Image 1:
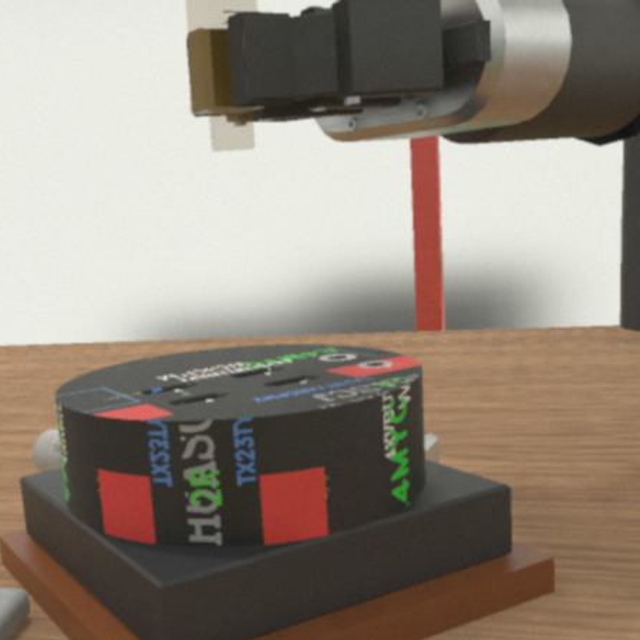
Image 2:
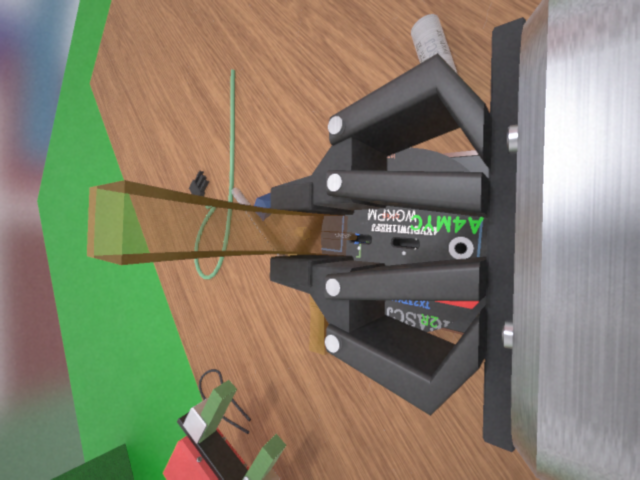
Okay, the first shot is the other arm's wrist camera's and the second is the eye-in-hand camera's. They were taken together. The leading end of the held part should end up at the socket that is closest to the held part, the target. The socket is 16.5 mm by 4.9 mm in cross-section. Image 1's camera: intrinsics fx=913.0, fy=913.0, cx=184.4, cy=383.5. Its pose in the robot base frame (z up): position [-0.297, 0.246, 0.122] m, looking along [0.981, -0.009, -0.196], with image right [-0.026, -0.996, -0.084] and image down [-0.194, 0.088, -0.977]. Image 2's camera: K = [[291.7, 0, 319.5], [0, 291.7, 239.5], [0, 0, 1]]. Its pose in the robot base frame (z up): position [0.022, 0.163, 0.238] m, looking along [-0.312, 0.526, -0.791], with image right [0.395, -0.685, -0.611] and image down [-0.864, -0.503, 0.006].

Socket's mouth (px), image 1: (257, 372)
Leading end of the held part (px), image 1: (233, 150)
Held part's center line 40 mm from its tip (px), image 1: (221, 11)
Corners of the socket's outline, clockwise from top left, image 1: (230, 375), (275, 367), (283, 369), (238, 377)
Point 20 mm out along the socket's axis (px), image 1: (252, 309)
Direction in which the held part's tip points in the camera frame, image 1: [0.10, 0.98, 0.17]
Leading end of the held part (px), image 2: (342, 236)
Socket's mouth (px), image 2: (404, 243)
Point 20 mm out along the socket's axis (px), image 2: (391, 243)
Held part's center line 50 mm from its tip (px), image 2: (244, 230)
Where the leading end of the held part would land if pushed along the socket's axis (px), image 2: (404, 236)
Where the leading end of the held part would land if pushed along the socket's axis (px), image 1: (249, 370)

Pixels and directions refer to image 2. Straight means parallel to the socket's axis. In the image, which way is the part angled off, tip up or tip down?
Tip down

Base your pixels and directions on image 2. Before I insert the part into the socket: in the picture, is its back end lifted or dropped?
Lifted

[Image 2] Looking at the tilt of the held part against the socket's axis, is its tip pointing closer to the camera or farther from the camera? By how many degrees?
0°

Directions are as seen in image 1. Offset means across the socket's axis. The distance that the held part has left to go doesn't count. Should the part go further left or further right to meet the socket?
right

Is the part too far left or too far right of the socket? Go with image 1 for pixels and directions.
left
